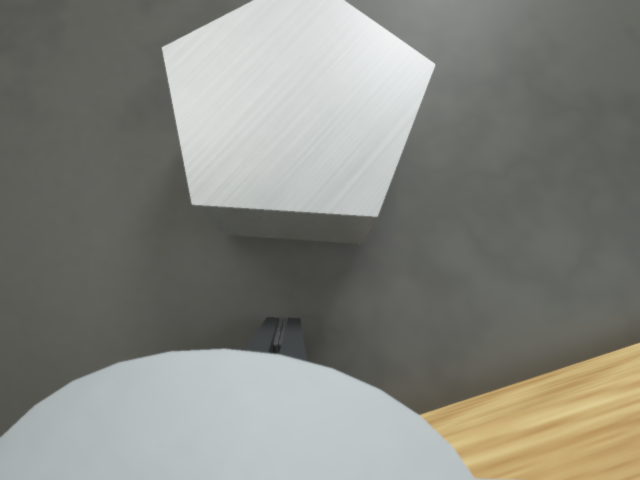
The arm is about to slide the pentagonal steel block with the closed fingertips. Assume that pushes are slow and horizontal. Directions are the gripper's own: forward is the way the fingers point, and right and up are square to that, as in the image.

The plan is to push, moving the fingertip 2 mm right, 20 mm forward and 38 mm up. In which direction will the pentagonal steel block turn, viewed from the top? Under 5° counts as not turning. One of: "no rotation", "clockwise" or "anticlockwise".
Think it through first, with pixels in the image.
The push goes from [283, 331] to [294, 194].
In the image, it goes mostly up.
The center of mass is at [298, 128]. Projected to the push's height, it's at [299, 143].
The push's line passes through the center of mass.
Pushing up, through the center of mass, slides it with almost no turn.
Answer: no rotation
